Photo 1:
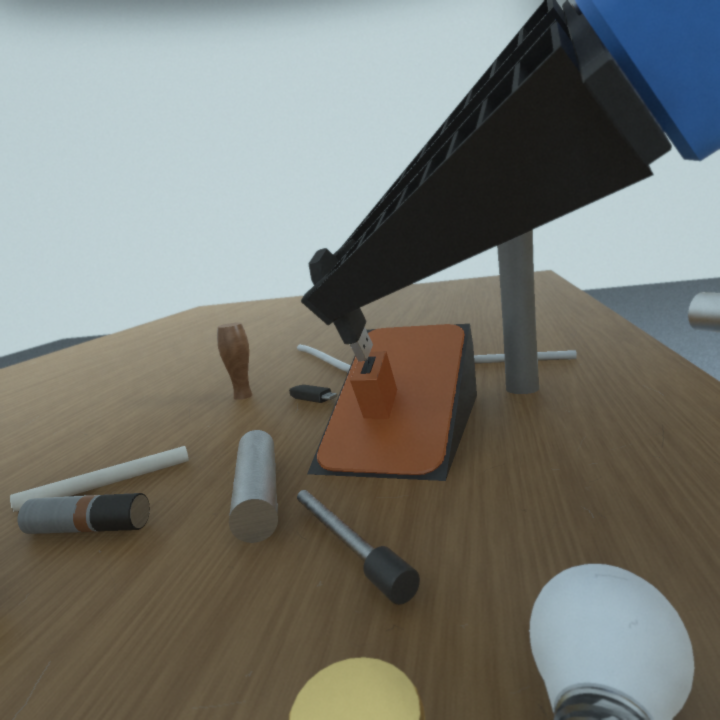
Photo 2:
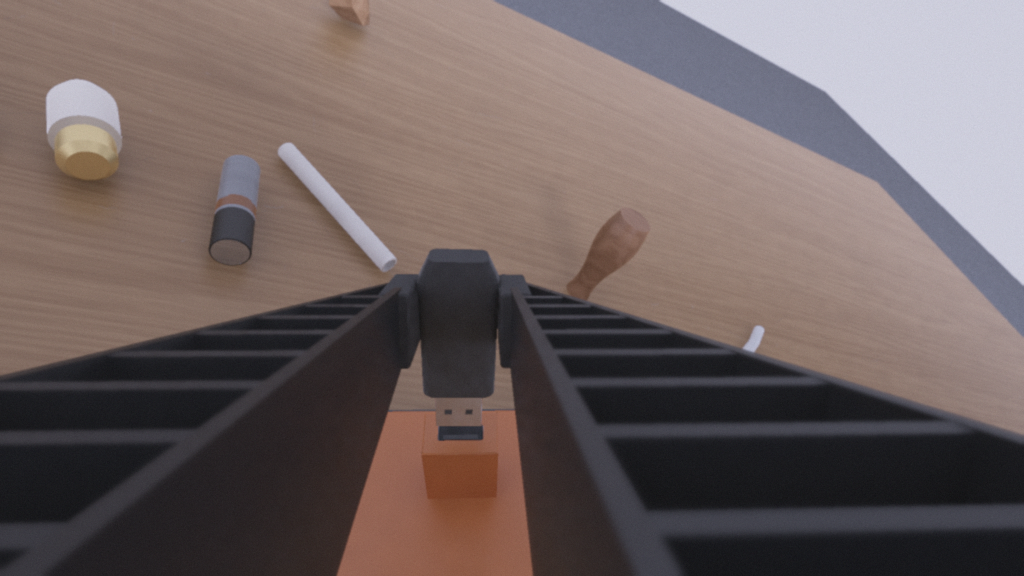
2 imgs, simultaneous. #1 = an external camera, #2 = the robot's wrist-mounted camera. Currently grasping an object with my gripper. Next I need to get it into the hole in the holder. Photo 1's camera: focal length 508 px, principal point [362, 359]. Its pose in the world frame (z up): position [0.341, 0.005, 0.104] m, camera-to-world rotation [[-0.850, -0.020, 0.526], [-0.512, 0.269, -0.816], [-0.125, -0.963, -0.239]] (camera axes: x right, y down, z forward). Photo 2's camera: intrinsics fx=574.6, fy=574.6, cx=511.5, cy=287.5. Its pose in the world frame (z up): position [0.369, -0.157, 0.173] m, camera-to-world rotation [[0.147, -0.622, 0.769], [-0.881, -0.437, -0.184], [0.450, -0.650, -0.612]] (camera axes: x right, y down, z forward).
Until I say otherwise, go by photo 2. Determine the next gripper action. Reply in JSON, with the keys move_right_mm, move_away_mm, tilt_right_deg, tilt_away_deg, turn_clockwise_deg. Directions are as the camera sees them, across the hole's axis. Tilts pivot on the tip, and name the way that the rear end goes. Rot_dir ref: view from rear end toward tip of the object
{"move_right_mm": 0.3, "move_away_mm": 0.8, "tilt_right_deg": -2, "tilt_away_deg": -9, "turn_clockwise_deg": 0}
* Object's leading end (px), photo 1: [365, 353]
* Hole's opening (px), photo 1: [368, 364]
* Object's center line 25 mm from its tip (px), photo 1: [344, 309]
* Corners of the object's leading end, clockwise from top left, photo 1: [364, 346], [373, 344], [367, 360], [358, 362]
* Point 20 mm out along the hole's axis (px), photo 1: [357, 331]
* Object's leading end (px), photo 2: [459, 420]
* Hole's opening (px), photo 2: [460, 432]
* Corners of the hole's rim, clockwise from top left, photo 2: [438, 424], [483, 424], [483, 440], [437, 440]
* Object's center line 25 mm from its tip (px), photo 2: [458, 349]
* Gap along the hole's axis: 7.3 mm
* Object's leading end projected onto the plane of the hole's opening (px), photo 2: [459, 434]
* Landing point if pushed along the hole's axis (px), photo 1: [369, 365]
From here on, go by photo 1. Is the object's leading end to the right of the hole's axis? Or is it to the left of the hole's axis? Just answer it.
Right
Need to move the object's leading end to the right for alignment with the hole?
No
